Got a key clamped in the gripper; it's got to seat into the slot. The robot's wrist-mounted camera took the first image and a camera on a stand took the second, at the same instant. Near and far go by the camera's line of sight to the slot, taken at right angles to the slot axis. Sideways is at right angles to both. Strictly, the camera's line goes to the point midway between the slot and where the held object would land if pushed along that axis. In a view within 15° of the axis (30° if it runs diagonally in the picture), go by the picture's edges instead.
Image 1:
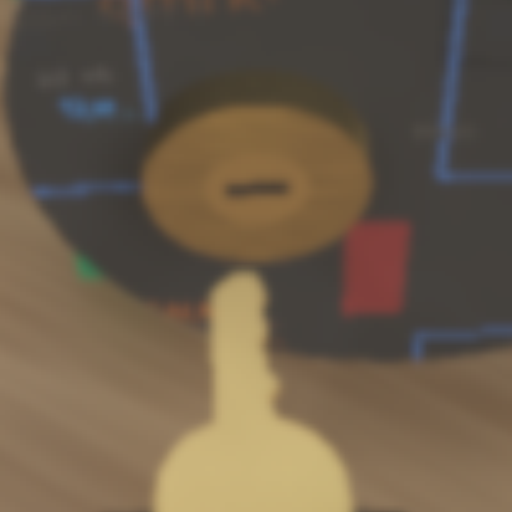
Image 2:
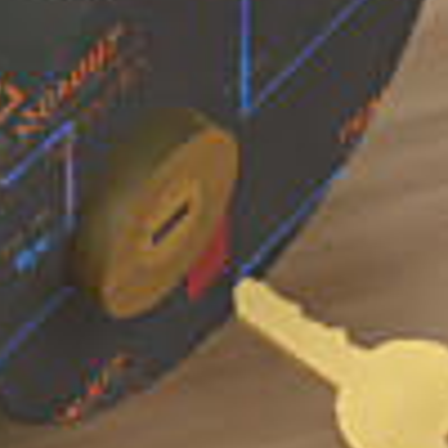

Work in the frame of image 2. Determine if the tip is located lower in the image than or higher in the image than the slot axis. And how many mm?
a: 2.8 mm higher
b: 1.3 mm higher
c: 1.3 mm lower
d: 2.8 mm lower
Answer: d
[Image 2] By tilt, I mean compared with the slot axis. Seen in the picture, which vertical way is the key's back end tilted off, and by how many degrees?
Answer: Down, 4°
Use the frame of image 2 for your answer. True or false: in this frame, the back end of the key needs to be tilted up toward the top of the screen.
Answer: True
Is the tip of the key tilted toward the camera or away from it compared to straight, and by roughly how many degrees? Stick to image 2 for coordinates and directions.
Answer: Toward the camera, 8°
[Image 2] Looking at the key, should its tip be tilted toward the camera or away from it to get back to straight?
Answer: away
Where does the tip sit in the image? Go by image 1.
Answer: (244, 277)
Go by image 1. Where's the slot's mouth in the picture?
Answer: (257, 188)
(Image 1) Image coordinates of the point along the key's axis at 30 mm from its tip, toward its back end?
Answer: (251, 486)
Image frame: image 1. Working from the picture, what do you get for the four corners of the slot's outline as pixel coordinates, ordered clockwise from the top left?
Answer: (224, 183), (288, 181), (289, 194), (225, 196)
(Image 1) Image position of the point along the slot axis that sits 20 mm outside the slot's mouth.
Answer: (260, 300)
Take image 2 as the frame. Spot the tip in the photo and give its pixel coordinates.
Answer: (239, 287)
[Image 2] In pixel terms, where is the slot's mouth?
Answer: (171, 223)
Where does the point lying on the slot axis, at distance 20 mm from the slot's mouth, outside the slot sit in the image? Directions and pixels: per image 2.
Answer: (277, 289)
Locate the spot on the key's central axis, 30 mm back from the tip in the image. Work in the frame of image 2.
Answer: (399, 404)
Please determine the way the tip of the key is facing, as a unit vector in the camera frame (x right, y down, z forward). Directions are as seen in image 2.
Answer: [-0.80, -0.53, 0.27]
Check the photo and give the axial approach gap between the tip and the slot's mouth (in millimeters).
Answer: 14.6 mm
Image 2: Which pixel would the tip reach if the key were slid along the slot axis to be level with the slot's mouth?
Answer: (162, 239)
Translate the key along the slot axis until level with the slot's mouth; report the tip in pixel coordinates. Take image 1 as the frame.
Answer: (242, 198)
